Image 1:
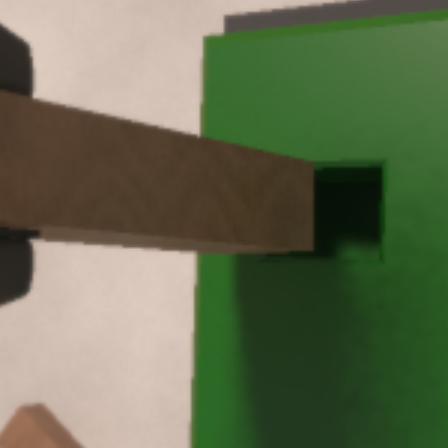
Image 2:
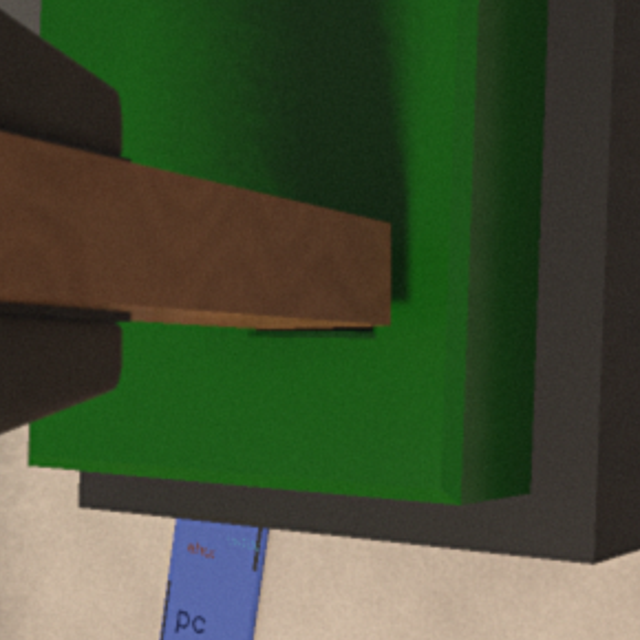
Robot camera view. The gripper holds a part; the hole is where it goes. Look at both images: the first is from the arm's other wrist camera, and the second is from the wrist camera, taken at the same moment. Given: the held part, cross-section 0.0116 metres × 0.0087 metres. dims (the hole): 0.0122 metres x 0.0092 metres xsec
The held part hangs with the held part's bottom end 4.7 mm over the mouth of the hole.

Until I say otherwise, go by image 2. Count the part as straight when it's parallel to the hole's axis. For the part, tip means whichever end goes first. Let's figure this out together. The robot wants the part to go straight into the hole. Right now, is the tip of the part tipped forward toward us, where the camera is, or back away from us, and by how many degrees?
Back away from us, 3 degrees.
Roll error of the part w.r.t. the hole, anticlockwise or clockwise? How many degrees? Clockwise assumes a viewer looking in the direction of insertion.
2° anticlockwise
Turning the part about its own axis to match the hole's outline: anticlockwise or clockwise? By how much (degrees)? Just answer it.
2° clockwise
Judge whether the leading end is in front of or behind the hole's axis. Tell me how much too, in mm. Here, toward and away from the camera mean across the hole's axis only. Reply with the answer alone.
4 mm in front
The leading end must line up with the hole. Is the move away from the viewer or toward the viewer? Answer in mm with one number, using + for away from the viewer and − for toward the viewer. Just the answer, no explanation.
4
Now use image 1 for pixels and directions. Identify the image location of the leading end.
(261, 209)
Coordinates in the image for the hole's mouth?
(319, 212)
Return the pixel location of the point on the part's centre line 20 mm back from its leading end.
(153, 193)
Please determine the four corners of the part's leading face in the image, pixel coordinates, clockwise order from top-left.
(210, 170), (315, 162), (315, 251), (210, 254)
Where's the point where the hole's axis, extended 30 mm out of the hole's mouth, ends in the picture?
(178, 191)
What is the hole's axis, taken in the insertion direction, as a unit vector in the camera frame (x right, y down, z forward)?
[0.60, 0.00, 0.80]
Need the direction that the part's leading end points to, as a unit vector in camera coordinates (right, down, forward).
[0.64, 0.01, 0.77]
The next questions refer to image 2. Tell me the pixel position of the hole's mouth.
(311, 281)
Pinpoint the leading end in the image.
(329, 277)
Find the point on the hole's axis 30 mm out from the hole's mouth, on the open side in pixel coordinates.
(121, 255)
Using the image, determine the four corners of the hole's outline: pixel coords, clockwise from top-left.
(256, 233), (373, 228), (370, 331), (253, 330)
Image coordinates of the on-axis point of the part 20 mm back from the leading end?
(218, 262)
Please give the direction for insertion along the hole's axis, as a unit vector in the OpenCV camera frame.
[0.61, 0.00, 0.79]
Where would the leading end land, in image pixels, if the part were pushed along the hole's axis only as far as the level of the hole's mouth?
(353, 281)
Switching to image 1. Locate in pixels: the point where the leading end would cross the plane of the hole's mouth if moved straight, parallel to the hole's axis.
(280, 212)
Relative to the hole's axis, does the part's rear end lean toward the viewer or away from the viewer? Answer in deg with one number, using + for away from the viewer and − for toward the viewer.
3
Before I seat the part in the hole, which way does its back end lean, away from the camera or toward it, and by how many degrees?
Away from the camera, by 3 degrees.
